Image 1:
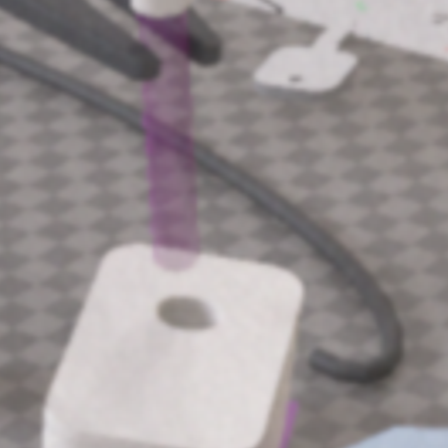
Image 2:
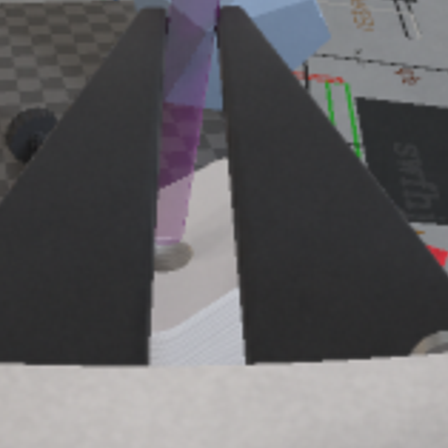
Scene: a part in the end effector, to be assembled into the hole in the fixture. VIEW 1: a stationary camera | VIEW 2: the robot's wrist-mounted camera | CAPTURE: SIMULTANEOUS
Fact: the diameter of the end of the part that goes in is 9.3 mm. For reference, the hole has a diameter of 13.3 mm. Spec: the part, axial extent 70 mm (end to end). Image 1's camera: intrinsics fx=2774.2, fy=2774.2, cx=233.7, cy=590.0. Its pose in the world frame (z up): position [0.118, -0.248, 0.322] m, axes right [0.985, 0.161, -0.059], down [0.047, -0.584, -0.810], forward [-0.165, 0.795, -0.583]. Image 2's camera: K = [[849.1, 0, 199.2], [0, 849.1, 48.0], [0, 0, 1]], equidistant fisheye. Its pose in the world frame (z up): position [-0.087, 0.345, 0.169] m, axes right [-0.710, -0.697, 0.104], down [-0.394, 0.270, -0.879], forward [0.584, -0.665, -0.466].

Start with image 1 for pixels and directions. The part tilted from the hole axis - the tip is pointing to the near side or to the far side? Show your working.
If it were straight, the part would be seen about 60° from end-on
It's seen about 56° from end-on
Its rear end leans 60 - 56 = 4° to the near side, so its tip points to the far side
Final answer: far side
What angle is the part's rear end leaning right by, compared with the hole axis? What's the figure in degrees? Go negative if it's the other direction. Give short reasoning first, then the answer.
Tip at [176, 260]
50 mm back along its center line: [164, 45]
If it were straight, that would be at [198, 37]
The difference has a component of 33.6 px left
At about 5.19 px/mm, that's 33.6 / 5.19 = 6.5 mm
Its rear end leans asin(6.5 / 50) = 7° that way, so its tip points right
Final answer: -7
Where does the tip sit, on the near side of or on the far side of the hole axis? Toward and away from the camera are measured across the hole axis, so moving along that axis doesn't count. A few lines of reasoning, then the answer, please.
Image 1: tip at [176, 260], hole at [188, 312]
Image 2: tip at [161, 234], hole at [162, 254]
Let g be the gap along the axis, d the offset away from image 1's camera, and s the offset to the right in image 1
s ≈ -3.6 mm
In image 1 it looks 10.2 mm out along the axis: 0.85 g + 0.52 d = 10.2
In image 2 it looks 4.4 mm out along the axis: 0.82 g - 0.44 d + 0.38 s = 4.4
Solving: g = 9.4 mm, d = 4.3 mm
Final answer: far side
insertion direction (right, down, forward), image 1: [-0.10, 0.79, 0.60]
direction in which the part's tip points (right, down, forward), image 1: [0.03, 0.75, 0.66]
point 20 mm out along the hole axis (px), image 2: [159, 179]
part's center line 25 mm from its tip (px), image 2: [176, 135]
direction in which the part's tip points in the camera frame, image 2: [-0.14, 0.91, 0.38]
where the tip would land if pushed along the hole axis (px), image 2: [163, 268]
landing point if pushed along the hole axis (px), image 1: [172, 299]
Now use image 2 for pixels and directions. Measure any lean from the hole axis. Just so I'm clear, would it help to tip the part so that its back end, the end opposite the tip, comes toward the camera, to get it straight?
No
